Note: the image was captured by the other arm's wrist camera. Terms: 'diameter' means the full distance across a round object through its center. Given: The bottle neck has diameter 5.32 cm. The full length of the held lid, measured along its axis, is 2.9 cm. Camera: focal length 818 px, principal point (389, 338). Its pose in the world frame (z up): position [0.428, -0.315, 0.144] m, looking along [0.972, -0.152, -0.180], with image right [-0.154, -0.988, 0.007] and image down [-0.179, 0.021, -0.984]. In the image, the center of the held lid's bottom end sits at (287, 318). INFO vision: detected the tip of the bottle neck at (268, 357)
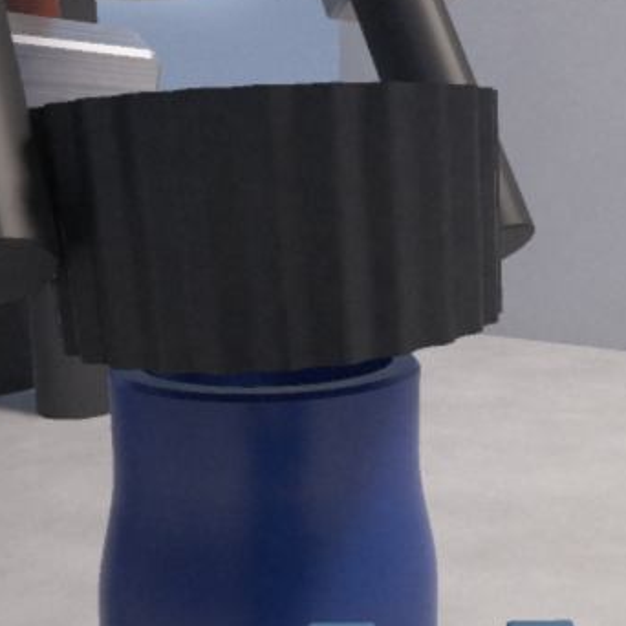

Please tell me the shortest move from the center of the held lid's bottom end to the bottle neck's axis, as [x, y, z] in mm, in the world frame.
[26.9, 2.7, 0.0]
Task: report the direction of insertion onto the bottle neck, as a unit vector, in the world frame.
[0.00, 0.00, -1.00]
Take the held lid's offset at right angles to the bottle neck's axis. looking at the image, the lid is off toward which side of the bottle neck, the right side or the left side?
the right side
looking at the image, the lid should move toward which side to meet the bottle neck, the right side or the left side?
the left side
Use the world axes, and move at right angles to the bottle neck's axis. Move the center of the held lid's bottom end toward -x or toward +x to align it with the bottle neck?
+x
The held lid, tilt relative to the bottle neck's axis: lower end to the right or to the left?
right
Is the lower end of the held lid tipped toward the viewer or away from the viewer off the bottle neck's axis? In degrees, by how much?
away, 2°
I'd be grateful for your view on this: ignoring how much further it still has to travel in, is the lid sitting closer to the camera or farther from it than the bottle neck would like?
closer
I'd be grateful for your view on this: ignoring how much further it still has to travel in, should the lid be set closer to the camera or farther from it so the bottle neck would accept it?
farther
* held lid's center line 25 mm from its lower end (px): (272, 135)
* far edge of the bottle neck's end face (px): (269, 332)
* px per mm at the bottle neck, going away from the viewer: 1.2
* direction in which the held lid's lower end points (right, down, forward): [0.05, 0.97, 0.22]
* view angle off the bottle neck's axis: 78°
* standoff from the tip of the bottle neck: 11.2 mm
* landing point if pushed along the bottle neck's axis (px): (288, 395)
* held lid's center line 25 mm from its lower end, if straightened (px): (284, 135)
